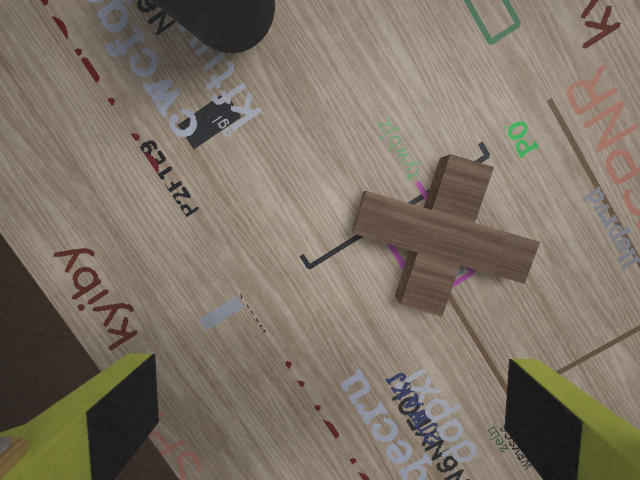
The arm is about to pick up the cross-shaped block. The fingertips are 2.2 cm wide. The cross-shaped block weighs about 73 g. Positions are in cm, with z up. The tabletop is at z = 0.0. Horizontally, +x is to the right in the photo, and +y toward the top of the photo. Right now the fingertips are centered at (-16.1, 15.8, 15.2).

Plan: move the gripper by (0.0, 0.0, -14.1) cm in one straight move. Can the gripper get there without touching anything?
No.

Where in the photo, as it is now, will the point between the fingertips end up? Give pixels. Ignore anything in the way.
(329, 281)

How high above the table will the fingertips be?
1.1 cm

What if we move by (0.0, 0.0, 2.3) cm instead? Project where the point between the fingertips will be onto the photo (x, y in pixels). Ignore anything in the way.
(329, 445)

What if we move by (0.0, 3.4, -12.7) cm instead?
(330, 235)

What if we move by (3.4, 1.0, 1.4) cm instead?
(462, 384)

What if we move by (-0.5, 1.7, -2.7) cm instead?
(316, 307)
